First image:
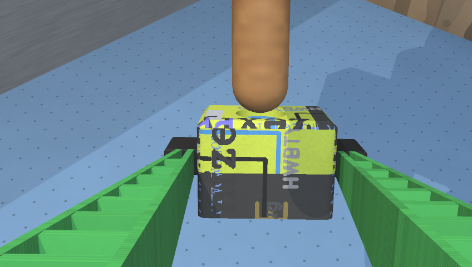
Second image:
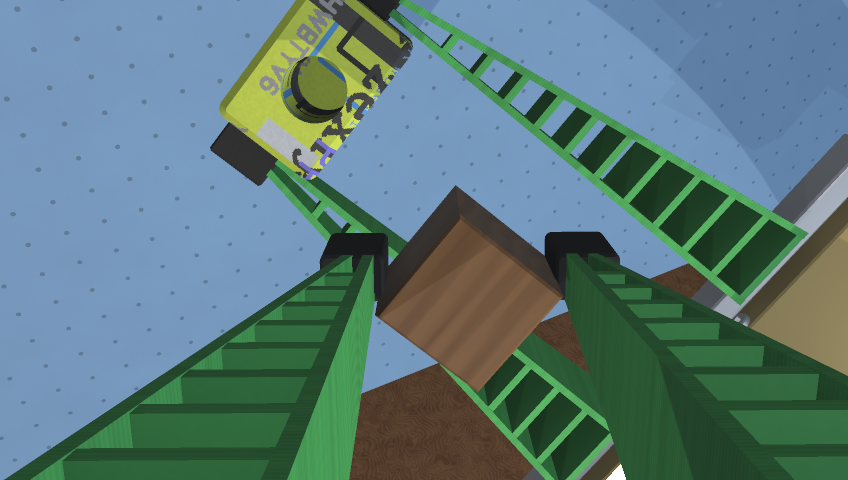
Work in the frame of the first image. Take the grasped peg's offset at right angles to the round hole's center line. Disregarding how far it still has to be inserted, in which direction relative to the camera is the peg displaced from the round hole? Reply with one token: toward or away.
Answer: toward
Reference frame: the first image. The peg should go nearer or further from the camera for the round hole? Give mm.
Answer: Further, 40 mm.
